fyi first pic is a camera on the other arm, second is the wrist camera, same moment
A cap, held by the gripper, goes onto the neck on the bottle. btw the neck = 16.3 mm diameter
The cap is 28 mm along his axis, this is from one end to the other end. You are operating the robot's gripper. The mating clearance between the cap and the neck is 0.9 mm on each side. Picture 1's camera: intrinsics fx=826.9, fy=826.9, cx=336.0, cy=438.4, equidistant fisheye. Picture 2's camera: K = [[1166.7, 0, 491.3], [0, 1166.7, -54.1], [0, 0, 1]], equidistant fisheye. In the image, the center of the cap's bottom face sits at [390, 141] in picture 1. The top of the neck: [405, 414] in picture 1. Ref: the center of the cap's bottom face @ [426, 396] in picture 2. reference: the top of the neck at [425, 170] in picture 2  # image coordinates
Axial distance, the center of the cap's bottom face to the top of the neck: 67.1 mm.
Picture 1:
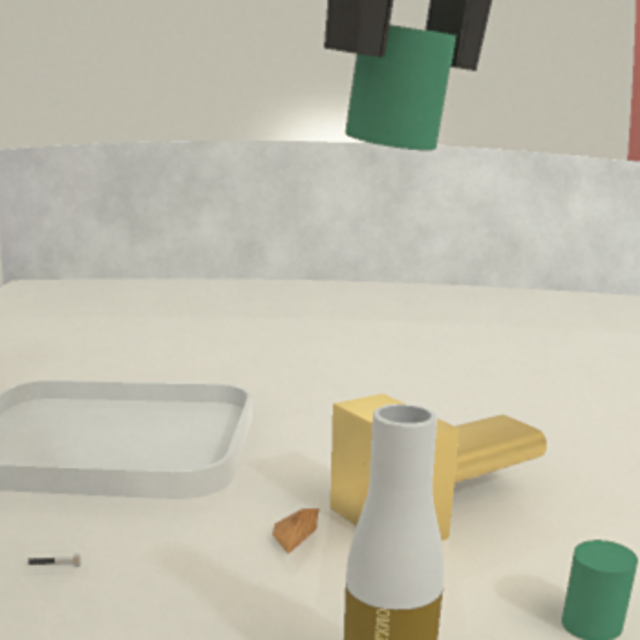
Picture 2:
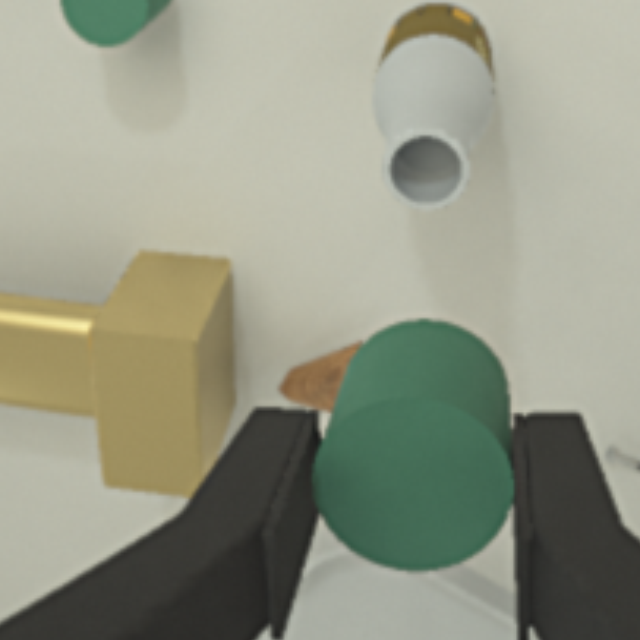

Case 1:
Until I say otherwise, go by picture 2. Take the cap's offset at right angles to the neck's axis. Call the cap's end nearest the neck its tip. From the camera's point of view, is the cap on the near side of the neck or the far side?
The far side.

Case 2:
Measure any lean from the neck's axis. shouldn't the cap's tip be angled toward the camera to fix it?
yes

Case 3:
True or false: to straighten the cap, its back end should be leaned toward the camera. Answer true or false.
false

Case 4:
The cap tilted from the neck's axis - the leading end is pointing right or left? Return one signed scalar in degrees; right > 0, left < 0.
2
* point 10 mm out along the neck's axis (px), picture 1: [407, 376]
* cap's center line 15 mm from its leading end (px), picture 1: [400, 79]
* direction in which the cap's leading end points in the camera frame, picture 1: [-0.14, 0.87, 0.47]
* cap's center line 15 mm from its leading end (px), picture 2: [419, 442]
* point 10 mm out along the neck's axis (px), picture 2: [423, 189]
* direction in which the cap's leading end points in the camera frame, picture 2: [0.00, 0.00, 1.00]
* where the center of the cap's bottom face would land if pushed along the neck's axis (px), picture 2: [438, 207]
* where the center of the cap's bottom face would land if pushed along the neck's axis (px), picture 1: [379, 407]
